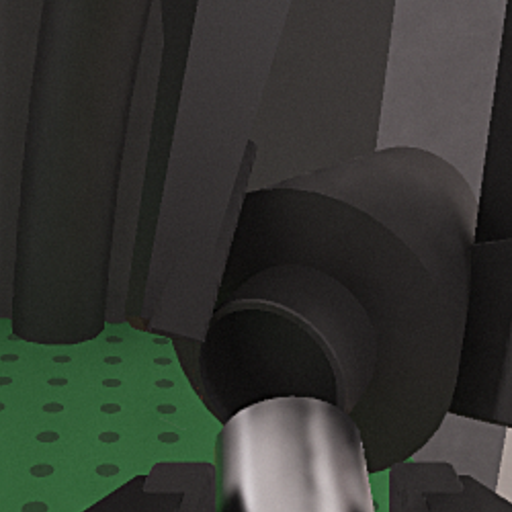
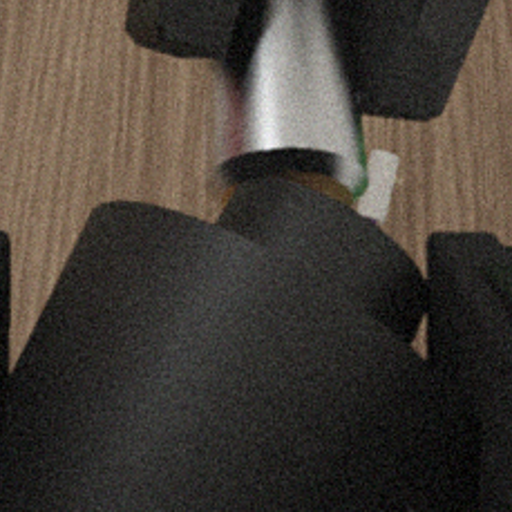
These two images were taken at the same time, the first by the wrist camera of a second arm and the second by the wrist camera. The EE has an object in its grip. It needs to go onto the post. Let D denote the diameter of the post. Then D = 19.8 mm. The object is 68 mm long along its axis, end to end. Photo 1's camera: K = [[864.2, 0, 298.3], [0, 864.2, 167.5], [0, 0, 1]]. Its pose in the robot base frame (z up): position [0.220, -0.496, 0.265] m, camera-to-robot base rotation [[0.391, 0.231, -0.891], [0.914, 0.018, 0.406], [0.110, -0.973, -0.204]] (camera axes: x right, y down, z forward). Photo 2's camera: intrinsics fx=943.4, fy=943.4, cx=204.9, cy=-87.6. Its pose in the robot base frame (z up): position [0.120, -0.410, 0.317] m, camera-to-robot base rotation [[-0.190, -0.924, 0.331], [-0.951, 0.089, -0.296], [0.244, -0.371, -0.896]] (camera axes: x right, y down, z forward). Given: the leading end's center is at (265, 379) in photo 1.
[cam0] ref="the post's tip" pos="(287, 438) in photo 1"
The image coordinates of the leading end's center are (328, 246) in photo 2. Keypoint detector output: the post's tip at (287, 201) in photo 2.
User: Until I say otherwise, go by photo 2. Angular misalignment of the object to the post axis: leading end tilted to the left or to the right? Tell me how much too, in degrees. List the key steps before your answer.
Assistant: Leading end at (328, 246)
20 mm back along its center line: (240, 415)
If it were straight, that would be at (344, 447)
The difference has a component of 102.2 px to the left
At about 10.12 px/mm, that's 102.2 / 10.12 = 10.1 mm
Its back end leans asin(10.1 / 20) = 30° that way, so its leading end points to the right
So: Right, 30°

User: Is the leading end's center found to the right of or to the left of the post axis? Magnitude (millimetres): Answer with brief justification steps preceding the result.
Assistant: Leading end at (328, 246), post at (287, 201)
Gap along the axis ≈ 6.7 mm
Pushed straight on, it lands at (324, 189)
Its miss has a component of 37.5 px to the right
Scale that way ≈ 8.51 px/mm
Offset = 37.5 / 8.51 = 4.4 mm
So: Right, 4.4 mm

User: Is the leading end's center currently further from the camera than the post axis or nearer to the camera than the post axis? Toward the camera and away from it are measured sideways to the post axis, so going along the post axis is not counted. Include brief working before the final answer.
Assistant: Photo 2: leading end at (328, 246), post at (287, 201)
Photo 1: leading end at (265, 379), post at (287, 438)
Let g be the gap along the axis, d the offset away from photo 2's camera, and s the offset to the right in photo 2
s ≈ 4.4 mm
In photo 2 it looks 5.0 mm out along the axis: 0.91 g + 0.41 d - 0.01 s = 5.0
In photo 1 it looks 8.1 mm out along the axis: 0.74 g - 0.56 d + 0.36 s = 8.1
Solving: g = 6.8 mm, d = -2.7 mm
So: Nearer
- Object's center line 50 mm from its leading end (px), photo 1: (379, 249)
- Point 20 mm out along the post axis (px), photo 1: (278, 338)
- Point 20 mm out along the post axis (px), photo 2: (296, 382)
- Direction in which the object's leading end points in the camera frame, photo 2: [0.51, -0.65, 0.56]
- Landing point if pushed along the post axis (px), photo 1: (268, 415)
